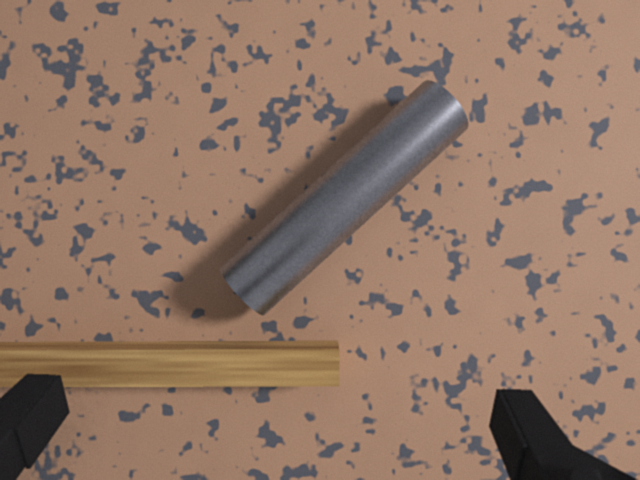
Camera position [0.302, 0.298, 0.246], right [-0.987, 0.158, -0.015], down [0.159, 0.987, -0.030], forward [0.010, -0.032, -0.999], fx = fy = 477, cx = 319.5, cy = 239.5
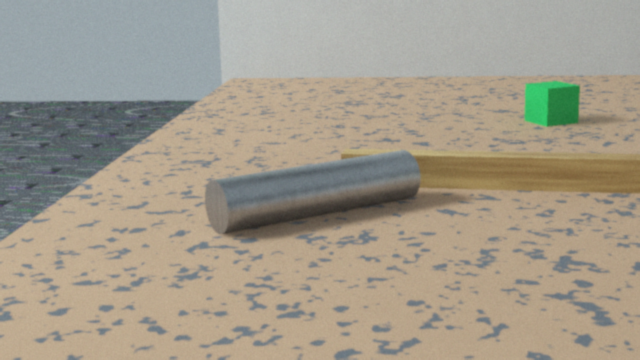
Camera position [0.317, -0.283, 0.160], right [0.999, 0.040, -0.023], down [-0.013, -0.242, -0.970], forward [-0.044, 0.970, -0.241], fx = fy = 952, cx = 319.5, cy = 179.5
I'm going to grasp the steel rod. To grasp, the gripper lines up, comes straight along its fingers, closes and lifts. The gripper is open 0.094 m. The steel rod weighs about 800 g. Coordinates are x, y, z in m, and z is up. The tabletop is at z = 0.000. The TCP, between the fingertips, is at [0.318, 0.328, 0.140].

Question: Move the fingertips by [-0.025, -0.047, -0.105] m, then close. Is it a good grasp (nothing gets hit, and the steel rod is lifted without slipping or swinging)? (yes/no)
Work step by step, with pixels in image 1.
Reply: Open fingertips: [234, 209] and [446, 215]
Their height above the table: 0.035 m
Way in: clear.
Between the pads: nothing. They close 0.001 m short of it.
Answer: no
